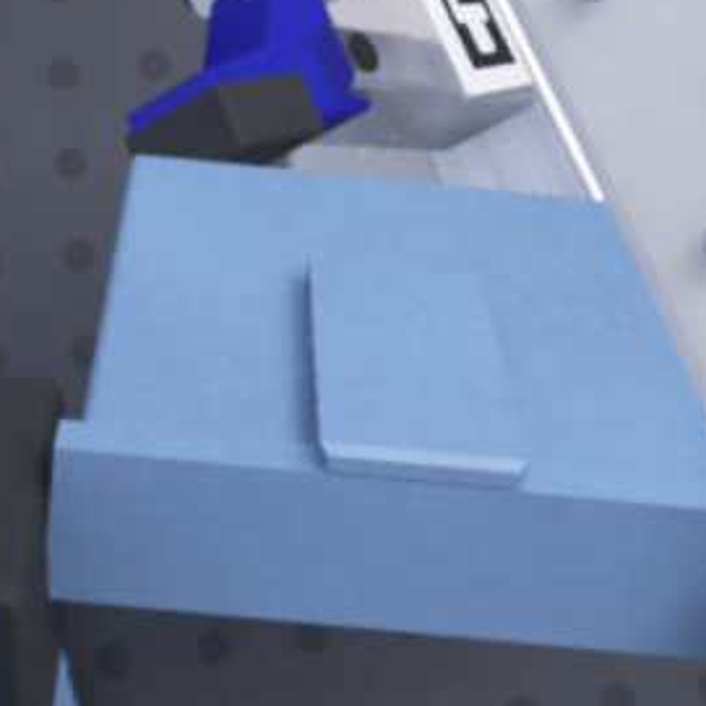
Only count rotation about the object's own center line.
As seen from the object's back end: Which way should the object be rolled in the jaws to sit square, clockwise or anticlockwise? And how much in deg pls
anticlockwise, 5.3 degrees
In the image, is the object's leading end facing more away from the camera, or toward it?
away
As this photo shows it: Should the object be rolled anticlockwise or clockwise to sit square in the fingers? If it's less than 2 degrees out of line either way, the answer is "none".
anticlockwise
